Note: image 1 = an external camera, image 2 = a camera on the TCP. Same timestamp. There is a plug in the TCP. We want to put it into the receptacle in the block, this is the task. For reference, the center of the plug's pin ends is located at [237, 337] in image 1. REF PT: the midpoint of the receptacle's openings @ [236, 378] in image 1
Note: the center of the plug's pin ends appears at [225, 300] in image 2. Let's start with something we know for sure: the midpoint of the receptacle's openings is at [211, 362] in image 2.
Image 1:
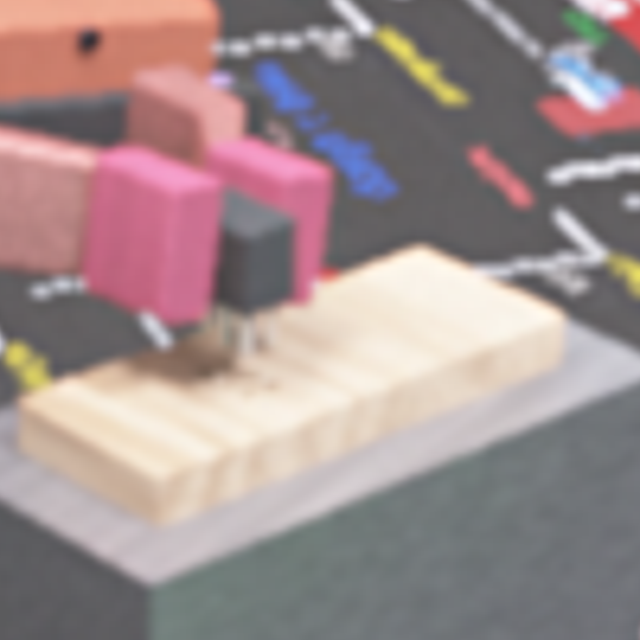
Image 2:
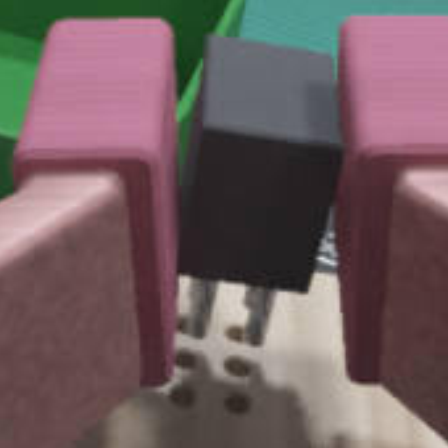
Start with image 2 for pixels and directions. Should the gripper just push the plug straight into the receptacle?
Yes. It's lined up and straight, so push it straight in.
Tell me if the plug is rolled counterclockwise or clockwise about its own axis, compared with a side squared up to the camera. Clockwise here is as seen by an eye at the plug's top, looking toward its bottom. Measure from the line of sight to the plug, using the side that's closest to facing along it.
Counterclockwise
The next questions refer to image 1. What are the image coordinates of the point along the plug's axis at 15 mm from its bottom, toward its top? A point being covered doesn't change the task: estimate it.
[238, 251]
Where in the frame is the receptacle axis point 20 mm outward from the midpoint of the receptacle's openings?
[237, 265]
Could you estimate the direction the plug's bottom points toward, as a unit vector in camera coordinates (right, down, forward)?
[-0.03, 0.86, 0.50]
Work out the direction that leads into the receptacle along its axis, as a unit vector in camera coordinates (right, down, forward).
[-0.03, 0.86, 0.50]
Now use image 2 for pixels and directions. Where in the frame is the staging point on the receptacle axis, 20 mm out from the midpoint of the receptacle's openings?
[250, 185]
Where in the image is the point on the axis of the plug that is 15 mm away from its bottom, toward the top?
[256, 160]
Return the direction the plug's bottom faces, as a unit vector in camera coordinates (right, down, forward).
[-0.17, 0.83, 0.53]
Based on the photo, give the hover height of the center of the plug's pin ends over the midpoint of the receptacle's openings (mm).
7.5
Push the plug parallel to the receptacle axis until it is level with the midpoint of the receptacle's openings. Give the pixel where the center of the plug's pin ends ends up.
[212, 362]
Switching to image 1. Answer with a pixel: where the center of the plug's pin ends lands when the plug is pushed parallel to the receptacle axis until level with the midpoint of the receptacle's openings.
[236, 379]
